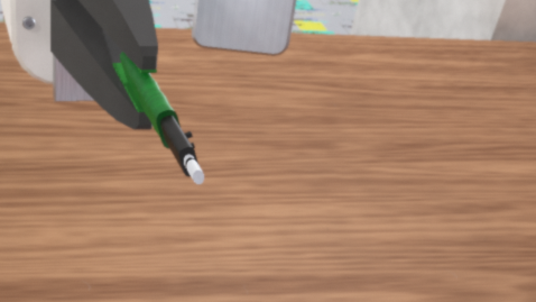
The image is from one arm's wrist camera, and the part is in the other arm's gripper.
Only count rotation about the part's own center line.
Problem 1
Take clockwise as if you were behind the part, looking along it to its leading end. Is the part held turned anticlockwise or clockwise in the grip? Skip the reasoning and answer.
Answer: clockwise
